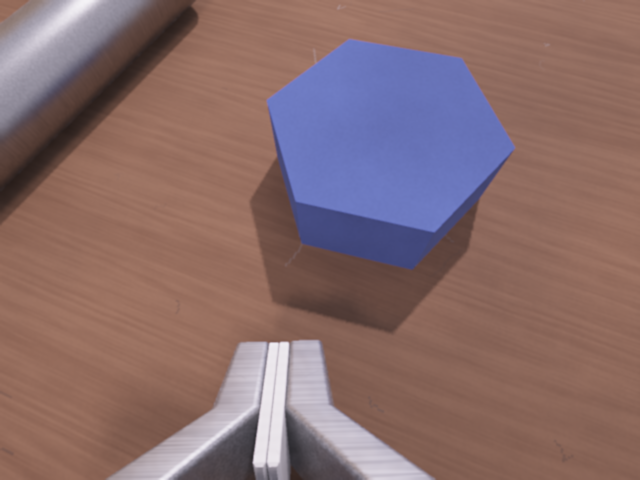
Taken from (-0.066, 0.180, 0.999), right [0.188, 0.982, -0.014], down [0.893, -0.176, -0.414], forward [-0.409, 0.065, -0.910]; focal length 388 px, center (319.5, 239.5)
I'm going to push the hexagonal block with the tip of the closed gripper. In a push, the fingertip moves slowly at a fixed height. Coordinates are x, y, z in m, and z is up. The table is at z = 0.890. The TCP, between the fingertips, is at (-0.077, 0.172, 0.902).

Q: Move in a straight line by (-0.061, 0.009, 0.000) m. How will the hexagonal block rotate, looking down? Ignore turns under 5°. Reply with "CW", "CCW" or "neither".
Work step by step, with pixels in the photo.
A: The push goes from (282, 373) to (283, 158).
In the photo, it goes mostly up.
The center of mass is at (380, 152).
The push's line passes left of the center of mass.
Pushing up, left of the center of mass, turns it clockwise.
Answer: CW

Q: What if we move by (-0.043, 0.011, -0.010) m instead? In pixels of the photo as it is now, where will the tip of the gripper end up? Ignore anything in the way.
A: (301, 226)
